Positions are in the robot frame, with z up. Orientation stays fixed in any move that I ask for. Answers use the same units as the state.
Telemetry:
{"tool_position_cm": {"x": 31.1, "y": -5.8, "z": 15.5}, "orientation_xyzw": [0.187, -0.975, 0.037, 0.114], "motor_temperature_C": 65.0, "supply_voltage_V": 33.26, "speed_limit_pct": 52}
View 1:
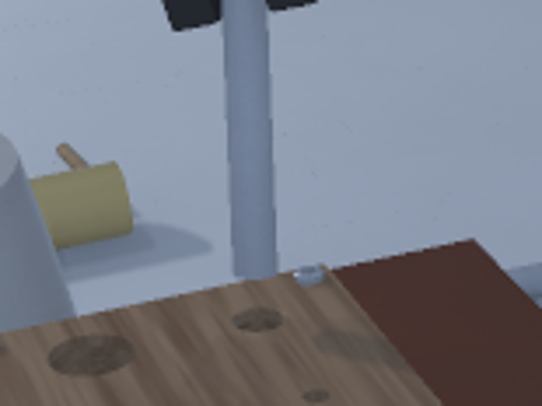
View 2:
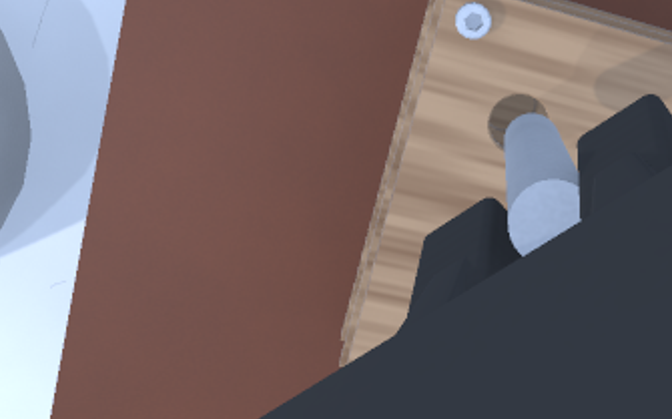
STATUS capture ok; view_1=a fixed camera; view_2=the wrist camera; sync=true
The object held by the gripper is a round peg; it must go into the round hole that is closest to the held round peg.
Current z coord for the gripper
15.5 cm
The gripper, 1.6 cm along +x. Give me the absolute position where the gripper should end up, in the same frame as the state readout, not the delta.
{"x": 32.7, "y": -5.8, "z": 15.5}
